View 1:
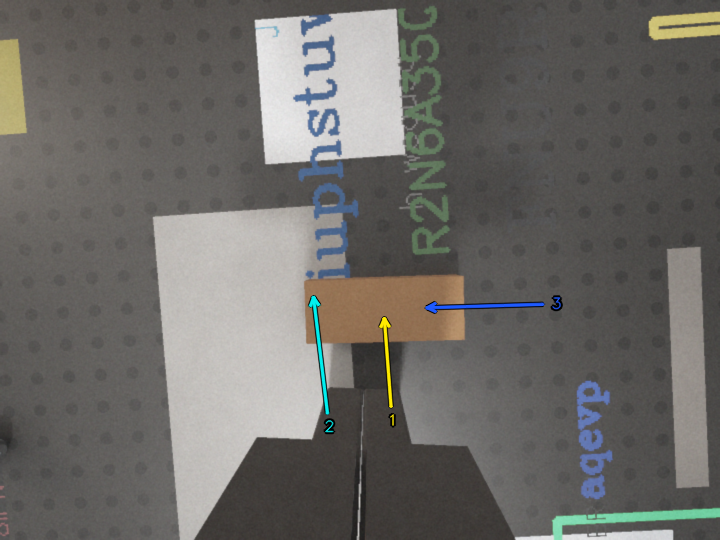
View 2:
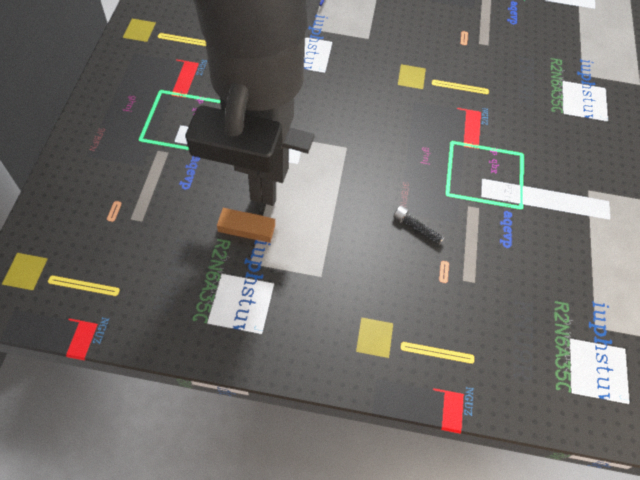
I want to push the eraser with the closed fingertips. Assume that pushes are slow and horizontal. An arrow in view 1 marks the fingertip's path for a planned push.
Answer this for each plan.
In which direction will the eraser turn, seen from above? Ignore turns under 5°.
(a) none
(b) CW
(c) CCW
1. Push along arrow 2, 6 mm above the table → b
